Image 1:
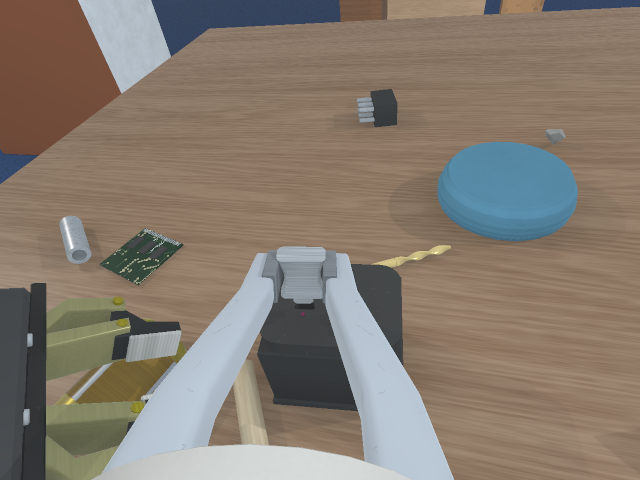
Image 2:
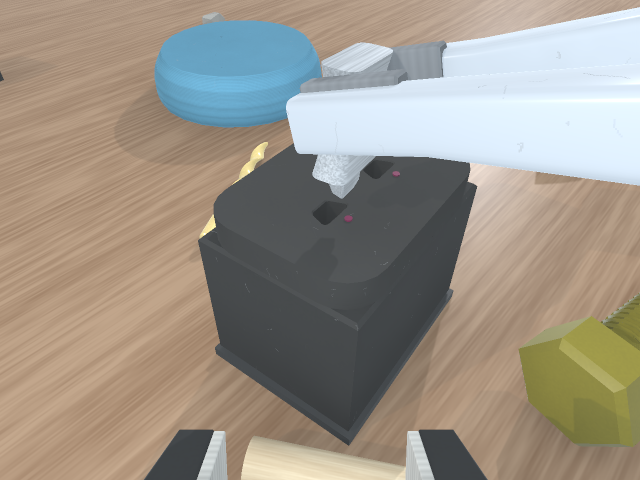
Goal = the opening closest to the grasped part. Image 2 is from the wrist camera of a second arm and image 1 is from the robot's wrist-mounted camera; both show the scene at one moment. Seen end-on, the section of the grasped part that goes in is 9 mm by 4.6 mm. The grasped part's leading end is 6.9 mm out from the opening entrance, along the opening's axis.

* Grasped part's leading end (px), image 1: (303, 300)
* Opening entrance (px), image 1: (304, 304)
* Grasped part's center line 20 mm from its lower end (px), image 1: (302, 272)
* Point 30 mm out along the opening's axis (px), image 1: (295, 261)
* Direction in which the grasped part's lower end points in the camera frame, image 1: [0.00, 0.71, 0.71]
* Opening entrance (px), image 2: (328, 210)
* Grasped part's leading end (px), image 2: (342, 190)
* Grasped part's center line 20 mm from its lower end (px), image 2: (352, 111)
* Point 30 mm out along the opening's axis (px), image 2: (331, 98)
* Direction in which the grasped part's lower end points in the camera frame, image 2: [-0.08, 0.79, 0.61]
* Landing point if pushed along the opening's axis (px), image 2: (341, 212)
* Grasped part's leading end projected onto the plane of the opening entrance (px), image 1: (305, 309)
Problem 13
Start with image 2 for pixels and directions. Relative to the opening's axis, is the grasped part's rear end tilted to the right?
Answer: Yes
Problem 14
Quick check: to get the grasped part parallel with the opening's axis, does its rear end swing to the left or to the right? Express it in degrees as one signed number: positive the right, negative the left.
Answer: -4
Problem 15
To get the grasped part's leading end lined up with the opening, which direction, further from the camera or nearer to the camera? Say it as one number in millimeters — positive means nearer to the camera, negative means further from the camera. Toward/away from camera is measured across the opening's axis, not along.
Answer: -0.9
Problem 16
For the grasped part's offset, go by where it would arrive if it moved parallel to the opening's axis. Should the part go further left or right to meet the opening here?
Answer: left
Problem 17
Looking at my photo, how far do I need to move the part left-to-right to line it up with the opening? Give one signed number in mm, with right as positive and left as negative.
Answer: -3.2 mm
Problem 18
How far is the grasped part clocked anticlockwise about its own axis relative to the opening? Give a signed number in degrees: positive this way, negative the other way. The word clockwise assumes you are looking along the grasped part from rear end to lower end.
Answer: 7
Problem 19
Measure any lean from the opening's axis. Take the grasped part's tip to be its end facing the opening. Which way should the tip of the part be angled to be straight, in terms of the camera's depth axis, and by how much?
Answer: Away from the camera, 5°
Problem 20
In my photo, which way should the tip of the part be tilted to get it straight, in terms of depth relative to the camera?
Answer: Away from the camera
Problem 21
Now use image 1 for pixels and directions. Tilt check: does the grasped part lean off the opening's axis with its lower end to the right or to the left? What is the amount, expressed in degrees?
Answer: 5° left
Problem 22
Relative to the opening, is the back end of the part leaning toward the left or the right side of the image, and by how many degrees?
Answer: Toward the right side, 5 degrees
